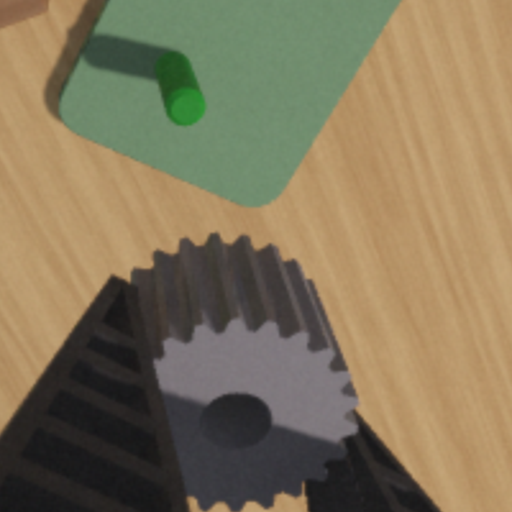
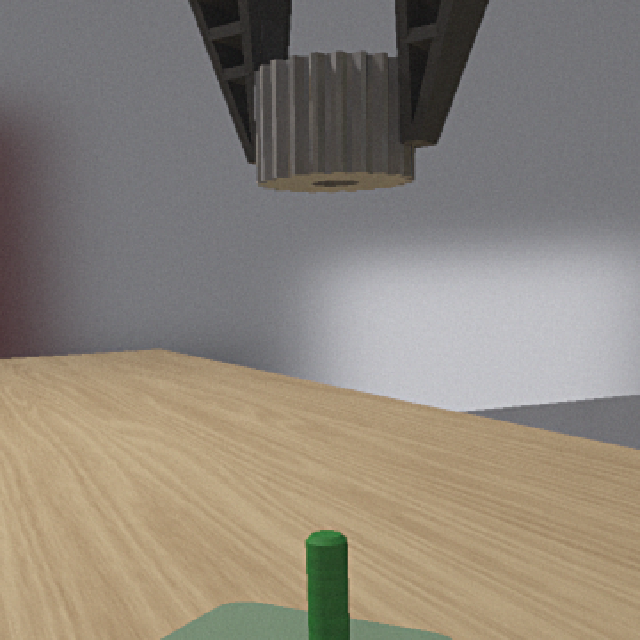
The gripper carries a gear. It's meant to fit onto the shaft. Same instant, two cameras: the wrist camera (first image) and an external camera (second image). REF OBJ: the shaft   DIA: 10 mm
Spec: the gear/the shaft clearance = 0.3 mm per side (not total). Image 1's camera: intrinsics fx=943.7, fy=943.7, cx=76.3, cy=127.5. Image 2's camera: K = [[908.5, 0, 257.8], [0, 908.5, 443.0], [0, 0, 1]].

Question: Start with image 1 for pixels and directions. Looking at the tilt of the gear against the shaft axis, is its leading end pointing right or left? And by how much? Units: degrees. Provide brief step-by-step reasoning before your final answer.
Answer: Leading end at (215, 324)
20 mm back along its center line: (232, 403)
If it were straight, that would be at (234, 401)
The difference has a component of 3.4 px left
At about 6.72 px/mm, that's 3.4 / 6.72 = 0.5 mm
Its rear end leans asin(0.5 / 20) = 1° that way, so its leading end points right
So: Right, 1°
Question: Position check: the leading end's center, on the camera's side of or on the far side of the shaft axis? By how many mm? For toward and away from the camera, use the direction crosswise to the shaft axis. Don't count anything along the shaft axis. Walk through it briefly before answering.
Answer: Image 1: leading end at (215, 324), shaft at (186, 109)
Image 2: leading end at (335, 183), shaft at (326, 533)
Let g be the gap along the axis, d the offset away from image 1's camera, and s the offset to the right in image 1
s ≈ -6.2 mm
In image 1 it looks 36.1 mm out along the axis: 0.38 g + 0.92 d + 0.03 s = 36.1
In image 2 it looks 78.9 mm out along the axis: 0.96 g + 0.26 d - 0.07 s = 78.9
Solving: g = 80.0 mm, d = 6.4 mm
So: Far side, 6.4 mm
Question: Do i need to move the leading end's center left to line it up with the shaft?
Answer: No
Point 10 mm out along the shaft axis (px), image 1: (191, 124)
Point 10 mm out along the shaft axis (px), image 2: (325, 492)
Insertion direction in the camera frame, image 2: [0.04, 0.98, 0.17]
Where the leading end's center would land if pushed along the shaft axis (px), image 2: (344, 524)
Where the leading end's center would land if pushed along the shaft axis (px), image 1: (168, 138)
